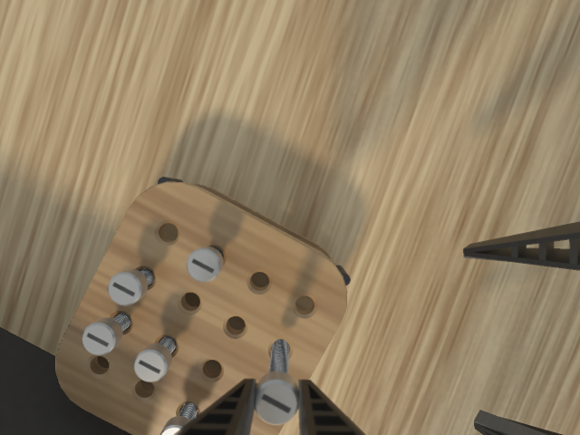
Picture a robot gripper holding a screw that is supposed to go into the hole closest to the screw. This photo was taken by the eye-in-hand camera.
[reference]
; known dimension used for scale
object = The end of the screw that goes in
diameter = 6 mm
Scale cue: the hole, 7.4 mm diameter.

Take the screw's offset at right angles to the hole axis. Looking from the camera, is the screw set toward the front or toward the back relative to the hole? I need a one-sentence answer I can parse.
It is set toward the front.

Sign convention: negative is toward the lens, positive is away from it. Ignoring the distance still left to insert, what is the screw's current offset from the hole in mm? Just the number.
-4.4

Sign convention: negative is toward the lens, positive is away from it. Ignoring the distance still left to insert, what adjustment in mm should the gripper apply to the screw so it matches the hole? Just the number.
4.4

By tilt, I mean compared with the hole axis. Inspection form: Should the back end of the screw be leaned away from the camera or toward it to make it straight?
The back end should be leaned 4° away from the camera.

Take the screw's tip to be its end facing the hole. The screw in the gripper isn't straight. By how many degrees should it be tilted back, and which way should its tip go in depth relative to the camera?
4°, tip toward the camera
